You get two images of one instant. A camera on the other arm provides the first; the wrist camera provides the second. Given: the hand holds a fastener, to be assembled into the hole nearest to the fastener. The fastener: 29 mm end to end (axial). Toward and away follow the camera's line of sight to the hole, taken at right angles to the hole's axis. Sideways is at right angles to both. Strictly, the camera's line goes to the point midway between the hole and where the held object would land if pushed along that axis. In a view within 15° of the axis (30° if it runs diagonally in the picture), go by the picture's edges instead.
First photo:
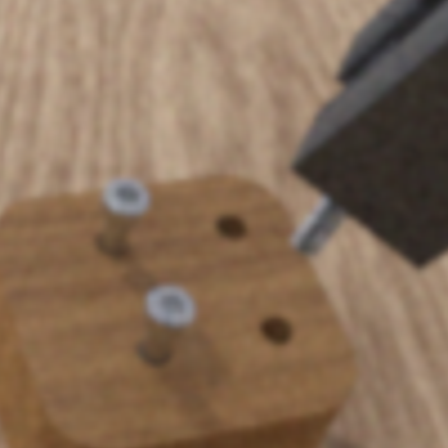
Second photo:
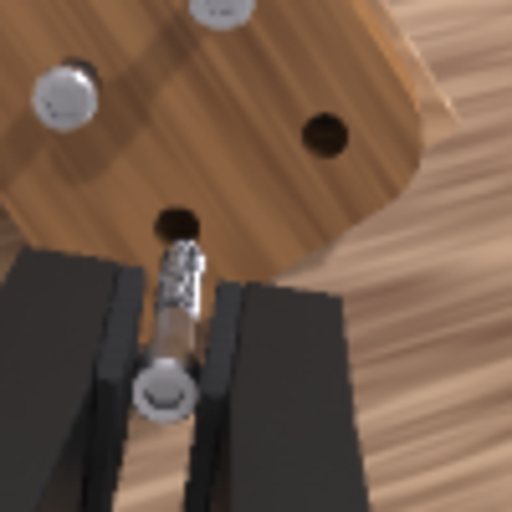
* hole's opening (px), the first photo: [277, 330]
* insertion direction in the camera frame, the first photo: [-0.23, 0.69, 0.69]
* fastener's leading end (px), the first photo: [306, 245]

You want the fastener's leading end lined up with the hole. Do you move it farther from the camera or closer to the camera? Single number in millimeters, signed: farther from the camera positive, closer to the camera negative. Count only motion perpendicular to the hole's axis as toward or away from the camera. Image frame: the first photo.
-2
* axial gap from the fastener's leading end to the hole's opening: 17 mm
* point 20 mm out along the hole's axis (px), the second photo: [162, 280]
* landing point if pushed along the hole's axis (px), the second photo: [193, 218]
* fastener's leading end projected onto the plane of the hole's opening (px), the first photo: [271, 318]

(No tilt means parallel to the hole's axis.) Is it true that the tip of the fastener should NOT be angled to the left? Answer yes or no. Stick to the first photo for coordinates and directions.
yes

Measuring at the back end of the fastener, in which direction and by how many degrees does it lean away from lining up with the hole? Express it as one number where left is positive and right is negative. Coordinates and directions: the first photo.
-8°
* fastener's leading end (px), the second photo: [183, 259]
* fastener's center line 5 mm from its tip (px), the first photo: [323, 223]
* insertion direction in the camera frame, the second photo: [-0.06, -0.30, 0.95]
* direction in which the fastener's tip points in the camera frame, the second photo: [-0.06, -0.44, 0.90]
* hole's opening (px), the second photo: [177, 229]

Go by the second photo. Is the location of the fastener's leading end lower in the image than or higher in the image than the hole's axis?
higher

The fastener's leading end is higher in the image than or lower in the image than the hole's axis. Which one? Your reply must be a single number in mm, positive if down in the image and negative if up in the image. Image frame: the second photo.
-1
